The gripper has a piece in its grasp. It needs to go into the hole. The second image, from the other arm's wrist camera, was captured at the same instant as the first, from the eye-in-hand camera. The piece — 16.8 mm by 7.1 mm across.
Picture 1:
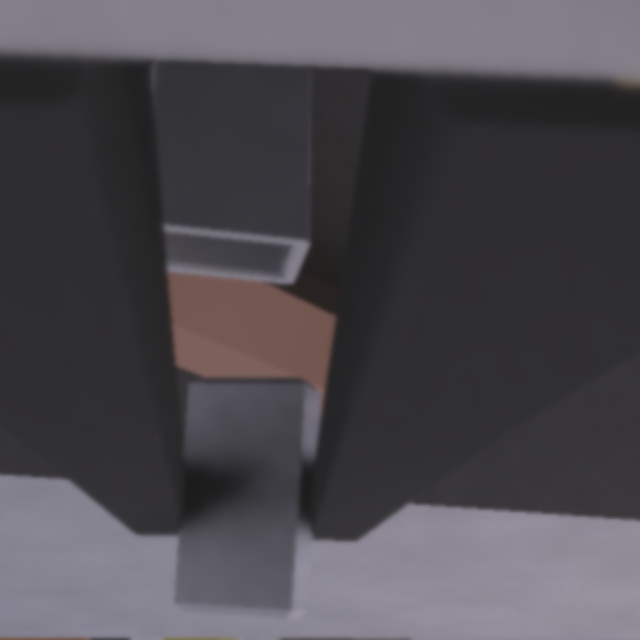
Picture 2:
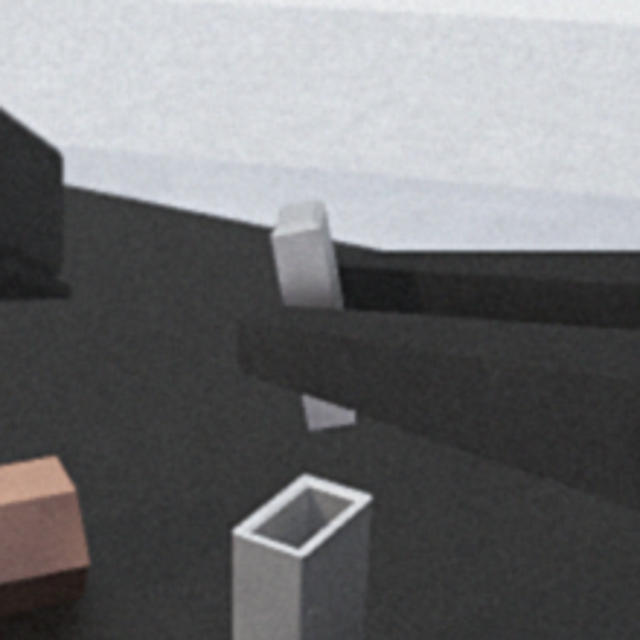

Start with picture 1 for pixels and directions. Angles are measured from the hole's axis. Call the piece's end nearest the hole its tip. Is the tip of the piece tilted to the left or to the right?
The tip is tilted to the right.
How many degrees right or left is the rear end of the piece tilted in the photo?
2° left.
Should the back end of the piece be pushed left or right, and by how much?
Right, 2°
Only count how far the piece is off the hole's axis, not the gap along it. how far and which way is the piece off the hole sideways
5 mm right
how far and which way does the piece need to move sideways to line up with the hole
5 mm left
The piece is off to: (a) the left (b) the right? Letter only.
b
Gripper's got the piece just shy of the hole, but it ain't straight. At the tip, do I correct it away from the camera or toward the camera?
Away
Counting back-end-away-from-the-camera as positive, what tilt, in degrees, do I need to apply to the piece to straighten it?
-14 degrees
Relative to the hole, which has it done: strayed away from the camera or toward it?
toward
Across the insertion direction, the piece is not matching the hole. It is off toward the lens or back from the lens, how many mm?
Toward the lens, 7 mm.
